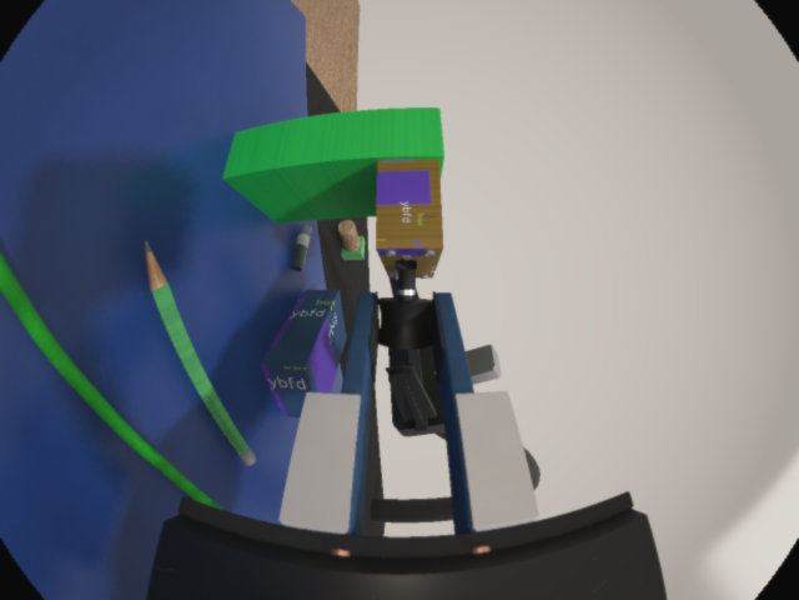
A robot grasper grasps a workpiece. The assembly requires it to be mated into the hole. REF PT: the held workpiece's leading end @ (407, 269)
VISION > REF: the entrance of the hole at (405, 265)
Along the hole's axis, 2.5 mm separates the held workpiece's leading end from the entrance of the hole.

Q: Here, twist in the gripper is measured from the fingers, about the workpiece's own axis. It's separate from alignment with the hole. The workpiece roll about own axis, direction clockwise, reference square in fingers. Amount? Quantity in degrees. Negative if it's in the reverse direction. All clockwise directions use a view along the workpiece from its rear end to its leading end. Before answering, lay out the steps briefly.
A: Across its leading end, its midline runs from (399, 269) to (414, 269)
Square in the fingers, that would run from (399, 269) to (414, 269)
So it's rolled about 0°
So: 0
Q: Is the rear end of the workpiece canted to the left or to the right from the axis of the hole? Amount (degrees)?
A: 2 deg left
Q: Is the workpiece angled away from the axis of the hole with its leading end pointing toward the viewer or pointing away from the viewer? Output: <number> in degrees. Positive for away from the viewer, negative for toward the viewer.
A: -10
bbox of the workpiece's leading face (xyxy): [399, 268, 415, 270]
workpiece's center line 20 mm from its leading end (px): (405, 310)
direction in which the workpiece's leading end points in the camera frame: [0.03, -1.00, -0.07]
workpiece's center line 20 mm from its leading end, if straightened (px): (407, 310)
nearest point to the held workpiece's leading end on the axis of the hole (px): (405, 270)
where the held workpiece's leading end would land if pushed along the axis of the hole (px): (406, 264)
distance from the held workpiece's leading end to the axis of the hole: 1.8 mm
